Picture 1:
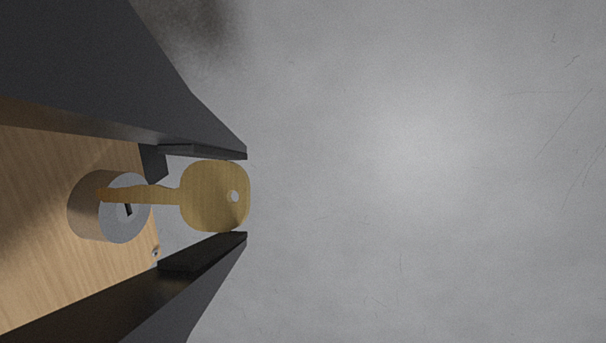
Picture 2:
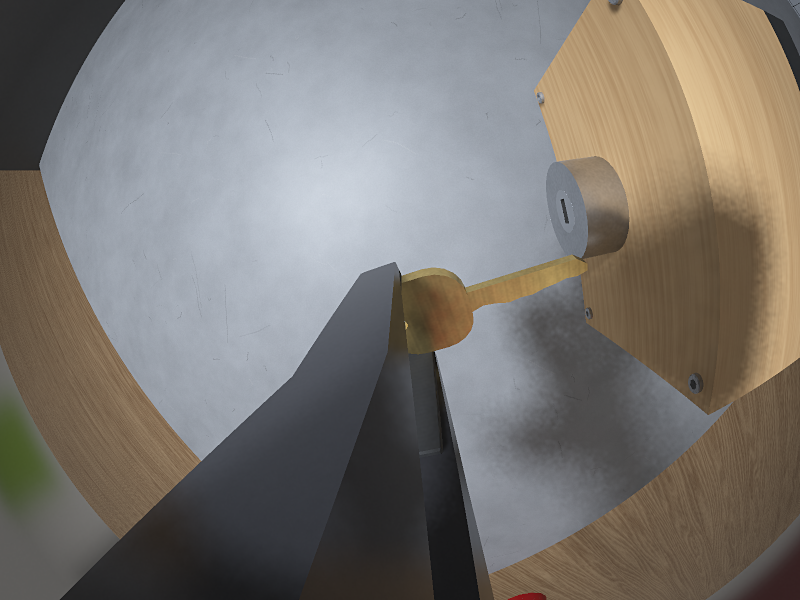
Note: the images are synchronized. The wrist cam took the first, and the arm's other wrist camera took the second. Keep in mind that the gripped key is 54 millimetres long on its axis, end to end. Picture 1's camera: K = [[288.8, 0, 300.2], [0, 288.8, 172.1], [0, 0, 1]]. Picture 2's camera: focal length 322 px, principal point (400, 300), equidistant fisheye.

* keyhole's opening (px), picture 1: (128, 207)
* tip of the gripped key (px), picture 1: (98, 192)
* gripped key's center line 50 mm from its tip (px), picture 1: (235, 196)
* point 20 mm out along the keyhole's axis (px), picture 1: (173, 212)
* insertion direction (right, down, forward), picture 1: [-0.99, -0.09, 0.15]
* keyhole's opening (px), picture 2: (564, 211)
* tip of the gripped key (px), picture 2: (585, 264)
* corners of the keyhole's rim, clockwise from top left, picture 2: (560, 199), (563, 198), (569, 223), (565, 223)
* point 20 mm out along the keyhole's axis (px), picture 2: (500, 224)
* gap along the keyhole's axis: 2.2 mm
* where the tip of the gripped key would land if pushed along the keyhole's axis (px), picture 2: (592, 262)
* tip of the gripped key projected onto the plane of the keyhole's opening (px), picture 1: (93, 191)

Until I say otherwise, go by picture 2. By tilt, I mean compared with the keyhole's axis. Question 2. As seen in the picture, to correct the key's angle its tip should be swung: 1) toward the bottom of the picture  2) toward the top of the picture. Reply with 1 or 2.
1

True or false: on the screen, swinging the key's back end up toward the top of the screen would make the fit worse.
False

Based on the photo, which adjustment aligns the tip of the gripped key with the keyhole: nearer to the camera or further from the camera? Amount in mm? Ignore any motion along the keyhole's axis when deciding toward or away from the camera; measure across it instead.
further, 11.4 mm

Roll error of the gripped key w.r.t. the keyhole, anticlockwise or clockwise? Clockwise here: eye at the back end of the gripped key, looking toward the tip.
clockwise

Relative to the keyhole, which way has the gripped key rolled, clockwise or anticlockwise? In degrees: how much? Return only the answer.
clockwise, 23°

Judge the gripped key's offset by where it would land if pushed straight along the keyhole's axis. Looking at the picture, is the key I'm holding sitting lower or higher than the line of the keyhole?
lower

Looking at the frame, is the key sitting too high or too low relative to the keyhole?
Too low
